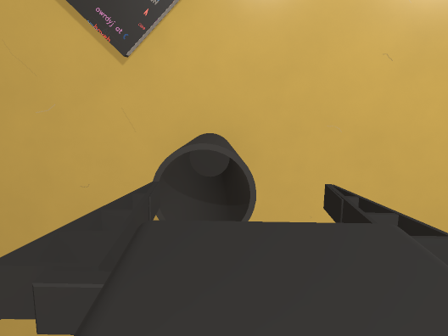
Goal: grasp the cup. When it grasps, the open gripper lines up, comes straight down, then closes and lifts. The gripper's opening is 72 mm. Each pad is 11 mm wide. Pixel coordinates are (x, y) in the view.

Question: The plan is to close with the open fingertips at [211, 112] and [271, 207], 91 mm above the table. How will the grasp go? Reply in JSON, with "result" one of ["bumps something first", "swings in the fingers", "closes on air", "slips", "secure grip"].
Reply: {"result": "slips"}
